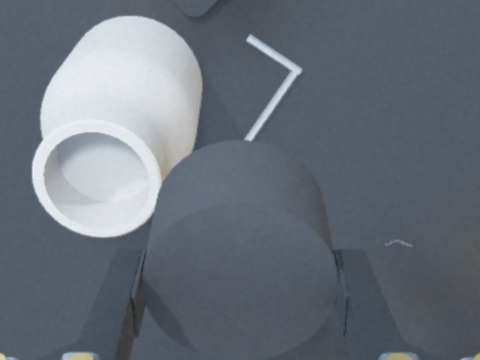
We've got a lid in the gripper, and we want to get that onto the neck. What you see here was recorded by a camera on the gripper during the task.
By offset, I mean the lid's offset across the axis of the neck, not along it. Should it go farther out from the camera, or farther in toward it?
Farther out from the camera, 13.6 mm.
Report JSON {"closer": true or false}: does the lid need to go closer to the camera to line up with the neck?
{"closer": false}
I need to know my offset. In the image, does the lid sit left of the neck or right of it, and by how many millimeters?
Right of it, 39.4 mm
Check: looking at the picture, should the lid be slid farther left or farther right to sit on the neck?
Farther left
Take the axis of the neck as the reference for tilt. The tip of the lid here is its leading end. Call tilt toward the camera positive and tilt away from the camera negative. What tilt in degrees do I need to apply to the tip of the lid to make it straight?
-4°
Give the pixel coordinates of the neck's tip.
[96, 182]
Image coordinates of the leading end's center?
[240, 217]
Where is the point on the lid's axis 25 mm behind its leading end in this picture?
[240, 275]
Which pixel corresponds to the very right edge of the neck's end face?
[157, 195]
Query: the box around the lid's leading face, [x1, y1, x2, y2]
[155, 140, 324, 285]
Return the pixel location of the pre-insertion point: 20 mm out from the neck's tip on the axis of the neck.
[84, 213]
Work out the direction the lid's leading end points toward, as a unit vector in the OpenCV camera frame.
[0.00, -0.58, 0.82]
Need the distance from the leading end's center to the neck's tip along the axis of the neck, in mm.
30.0 mm
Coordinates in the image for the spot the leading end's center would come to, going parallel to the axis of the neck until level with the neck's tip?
[240, 169]
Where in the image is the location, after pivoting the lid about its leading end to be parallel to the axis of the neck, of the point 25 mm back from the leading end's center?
[240, 269]
